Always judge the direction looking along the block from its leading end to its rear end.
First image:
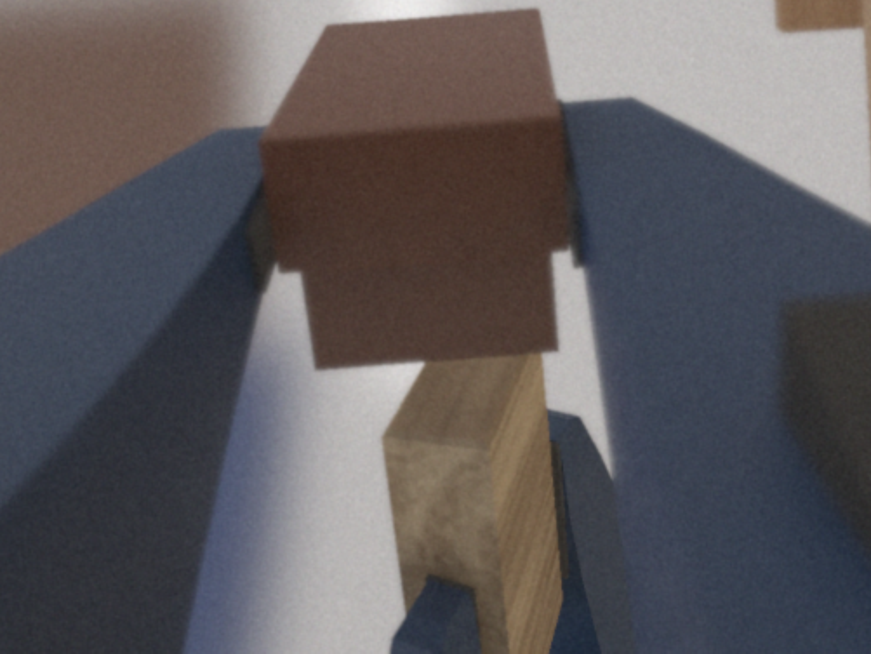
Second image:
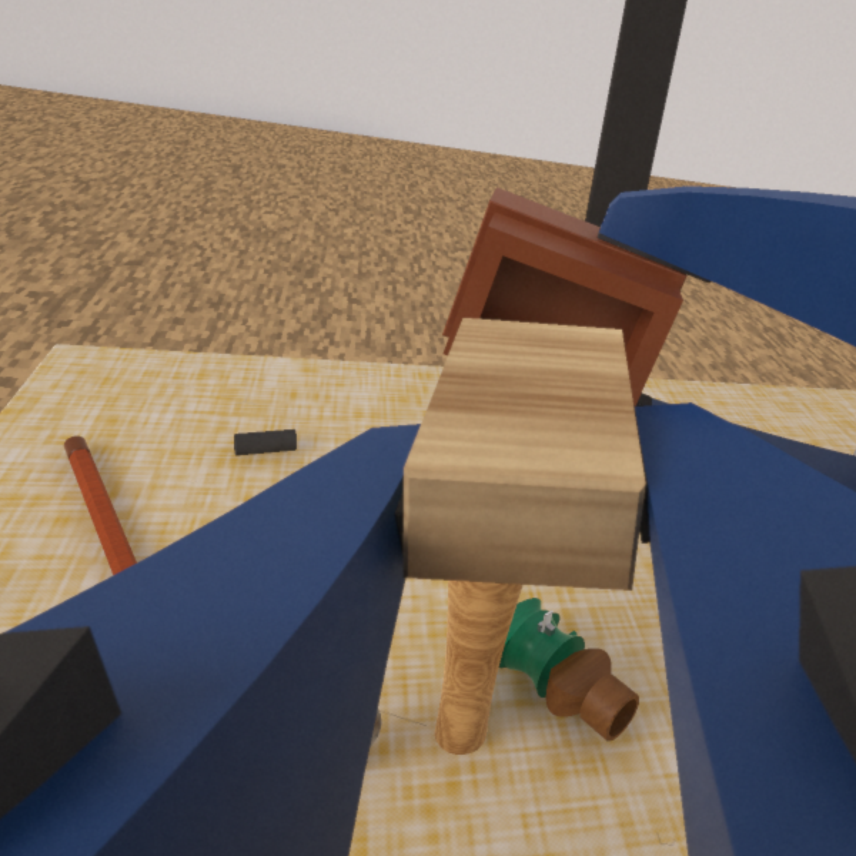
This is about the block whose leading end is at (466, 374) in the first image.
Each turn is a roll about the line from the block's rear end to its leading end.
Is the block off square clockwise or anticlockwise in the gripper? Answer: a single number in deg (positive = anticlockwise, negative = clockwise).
9
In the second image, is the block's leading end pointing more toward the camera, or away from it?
Away
